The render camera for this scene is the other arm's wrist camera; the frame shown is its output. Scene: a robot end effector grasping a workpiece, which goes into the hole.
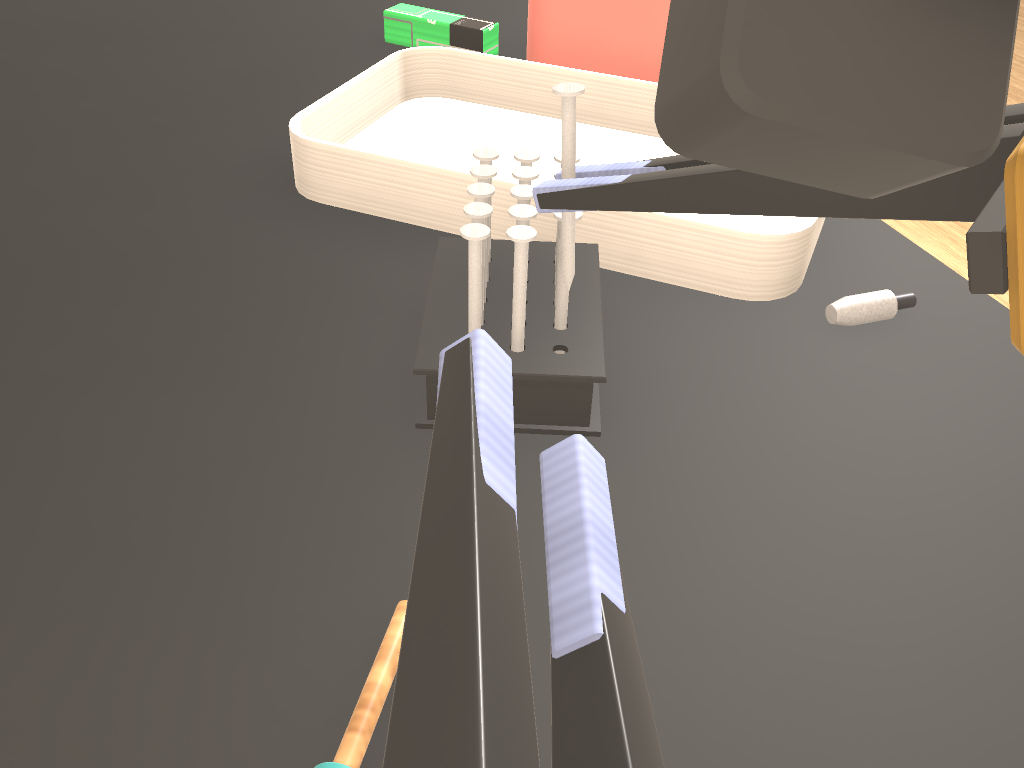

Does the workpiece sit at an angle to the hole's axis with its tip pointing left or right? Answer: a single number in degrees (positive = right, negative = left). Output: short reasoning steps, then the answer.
Tip at [568, 290]
50 mm back along its center line: [568, 124]
If it were straight, that would be at [579, 128]
The difference has a component of 11.4 px left
At about 3.8 px/mm, that's 11.4 / 3.8 = 3.0 mm
Its back end leans asin(3.0 / 50) = 3° that way, so its tip points right
=> +3

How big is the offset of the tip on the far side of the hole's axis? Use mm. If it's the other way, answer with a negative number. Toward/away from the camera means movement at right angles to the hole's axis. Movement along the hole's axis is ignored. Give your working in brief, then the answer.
Tip at [568, 290], hole at [560, 349]
Gap along the axis ≈ 19.3 mm
Pushed straight in, it lands at [564, 344]
Its miss has a component of 4.9 px farther from the camera
Scale that way ≈ 1.88 px/mm
Offset = 4.9 / 1.88 = 2.6 mm
=> +2.6

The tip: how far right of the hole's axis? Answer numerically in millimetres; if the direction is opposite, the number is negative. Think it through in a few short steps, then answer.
Tip at [568, 290], hole at [560, 349]
Gap along the axis ≈ 19.3 mm
Pushed straight in, it lands at [564, 344]
Its miss has a component of 3.6 px right
Scale that way ≈ 3.29 px/mm
Offset = 3.6 / 3.29 = 1.1 mm
=> +1.1

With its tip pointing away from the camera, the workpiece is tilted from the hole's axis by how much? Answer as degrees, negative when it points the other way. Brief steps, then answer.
Tip at [568, 290]
50 mm back along its center line: [568, 124]
If it were straight, that would be at [579, 128]
The difference has a component of 3.3 px farther from the camera
At about 1.49 px/mm, that's 3.3 / 1.49 = 2.2 mm
Its back end leans asin(2.2 / 50) = 3° that way, so its tip points closer to the camera
=> -3
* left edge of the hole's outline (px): [552, 348]
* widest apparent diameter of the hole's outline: 16 px
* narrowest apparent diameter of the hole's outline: 9 px
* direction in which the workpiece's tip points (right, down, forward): [0.03, 0.83, 0.56]
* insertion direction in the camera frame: [-0.03, 0.80, 0.60]
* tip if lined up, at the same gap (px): [564, 295]
